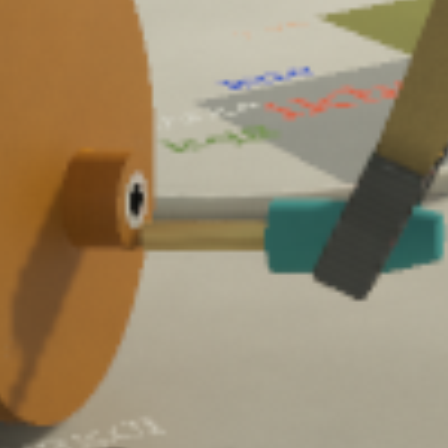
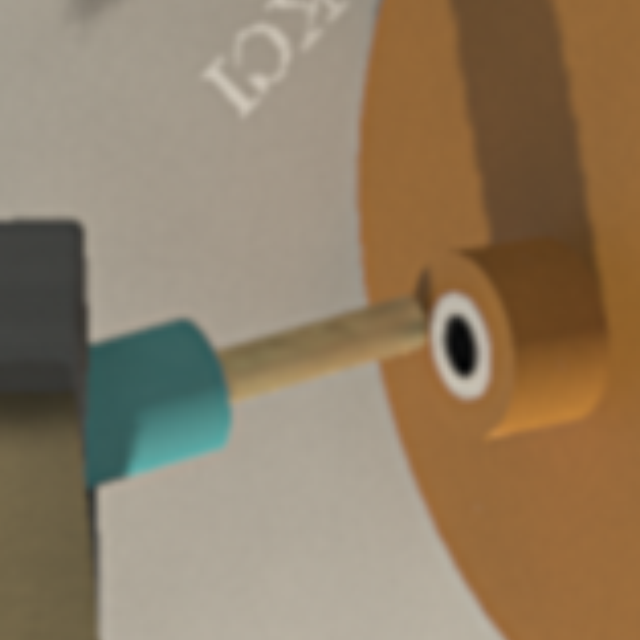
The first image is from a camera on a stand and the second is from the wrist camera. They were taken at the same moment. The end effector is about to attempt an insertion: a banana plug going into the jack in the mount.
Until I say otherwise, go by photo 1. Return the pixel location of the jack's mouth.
[136, 200]

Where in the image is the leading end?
[141, 236]

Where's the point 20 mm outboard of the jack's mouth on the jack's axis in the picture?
[279, 205]

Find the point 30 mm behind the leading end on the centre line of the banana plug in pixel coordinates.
[364, 236]

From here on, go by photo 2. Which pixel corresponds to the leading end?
[419, 319]

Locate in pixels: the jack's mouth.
[461, 345]

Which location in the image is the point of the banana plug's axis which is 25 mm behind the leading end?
[109, 410]

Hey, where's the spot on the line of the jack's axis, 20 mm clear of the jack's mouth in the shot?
[212, 392]

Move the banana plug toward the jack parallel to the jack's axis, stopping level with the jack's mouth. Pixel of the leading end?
[422, 318]

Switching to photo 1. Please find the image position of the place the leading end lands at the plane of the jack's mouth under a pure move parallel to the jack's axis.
[139, 236]

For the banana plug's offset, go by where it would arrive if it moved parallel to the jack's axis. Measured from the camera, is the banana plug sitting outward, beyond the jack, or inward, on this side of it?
Outward

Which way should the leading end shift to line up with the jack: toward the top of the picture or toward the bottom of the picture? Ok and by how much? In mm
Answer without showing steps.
Up, 4.8 mm

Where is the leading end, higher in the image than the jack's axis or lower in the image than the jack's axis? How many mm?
Lower, 4.8 mm

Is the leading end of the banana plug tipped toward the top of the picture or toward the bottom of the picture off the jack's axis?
Down

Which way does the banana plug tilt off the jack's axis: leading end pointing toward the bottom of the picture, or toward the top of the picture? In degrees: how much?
Down, 2°

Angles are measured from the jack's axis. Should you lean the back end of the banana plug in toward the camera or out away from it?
toward
